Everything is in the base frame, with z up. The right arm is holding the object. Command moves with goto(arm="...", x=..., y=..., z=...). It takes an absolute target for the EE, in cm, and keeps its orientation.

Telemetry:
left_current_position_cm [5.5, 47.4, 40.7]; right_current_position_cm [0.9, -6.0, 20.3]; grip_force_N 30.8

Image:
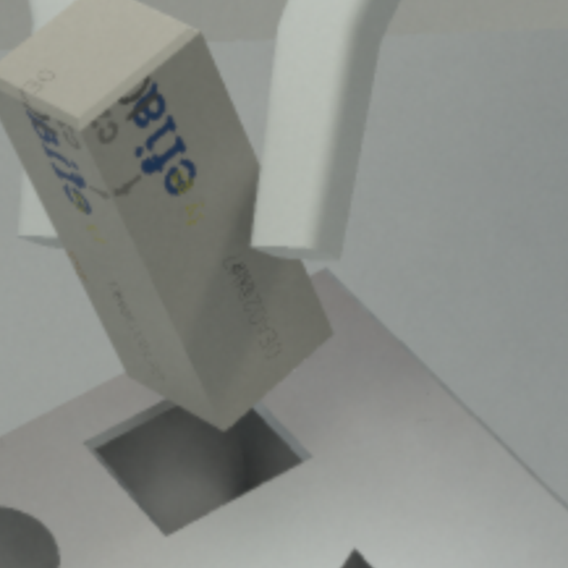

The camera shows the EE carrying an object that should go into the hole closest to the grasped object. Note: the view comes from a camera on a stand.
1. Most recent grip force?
30.8 N
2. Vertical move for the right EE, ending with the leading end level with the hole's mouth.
goto(arm="right", x=0.9, y=-6.0, z=19.2)
